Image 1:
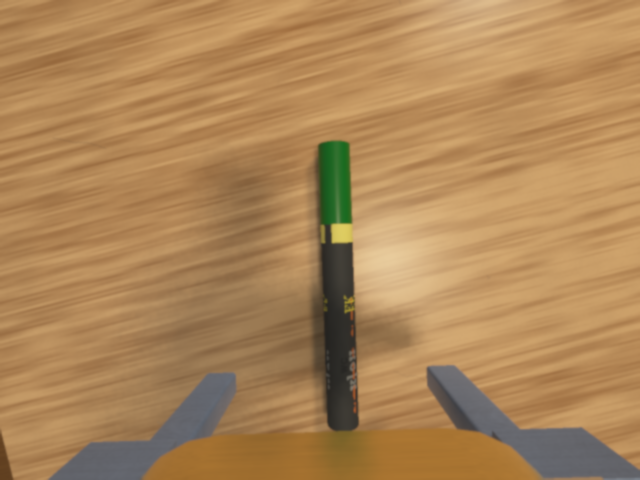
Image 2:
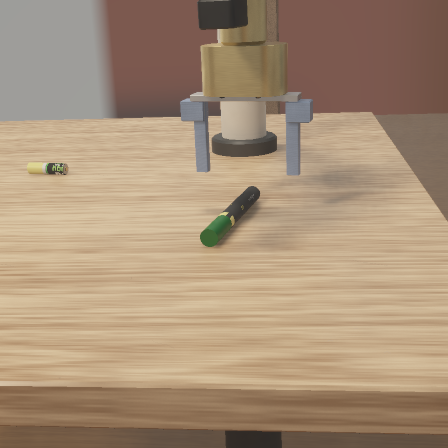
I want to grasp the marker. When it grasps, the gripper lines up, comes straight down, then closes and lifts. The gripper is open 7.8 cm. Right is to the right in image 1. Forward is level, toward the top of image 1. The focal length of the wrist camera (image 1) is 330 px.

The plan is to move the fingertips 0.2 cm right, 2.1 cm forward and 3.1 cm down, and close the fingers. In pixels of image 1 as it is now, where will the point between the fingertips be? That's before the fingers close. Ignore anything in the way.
[333, 311]

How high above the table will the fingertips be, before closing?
0.8 cm

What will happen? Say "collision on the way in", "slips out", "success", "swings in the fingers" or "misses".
success
